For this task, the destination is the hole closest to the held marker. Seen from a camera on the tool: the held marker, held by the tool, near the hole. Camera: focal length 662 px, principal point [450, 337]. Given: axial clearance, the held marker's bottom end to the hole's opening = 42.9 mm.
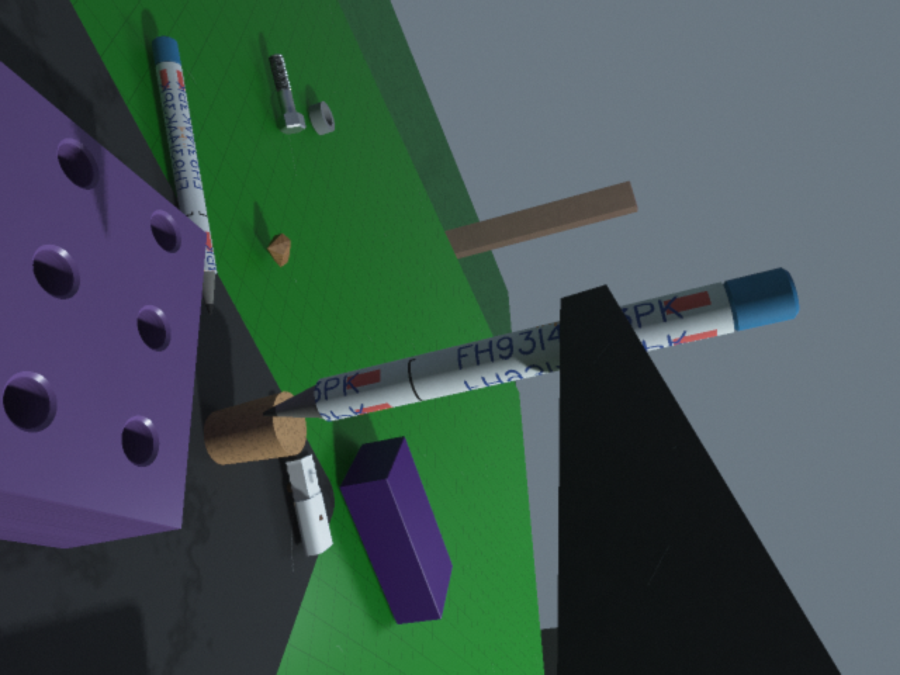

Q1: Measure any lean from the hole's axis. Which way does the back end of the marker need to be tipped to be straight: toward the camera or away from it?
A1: The back end needs to be tipped away from the camera.
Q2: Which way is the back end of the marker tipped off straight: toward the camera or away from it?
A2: The back end is tipped toward the camera.
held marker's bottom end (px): [263, 414]
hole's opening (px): [141, 441]
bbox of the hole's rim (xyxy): [124, 419, 156, 463]
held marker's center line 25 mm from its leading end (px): [341, 396]
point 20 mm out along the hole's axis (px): [197, 429]
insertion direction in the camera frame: [-0.94, 0.22, 0.25]
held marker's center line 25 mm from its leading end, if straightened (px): [343, 397]
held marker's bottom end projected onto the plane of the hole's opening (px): [139, 441]
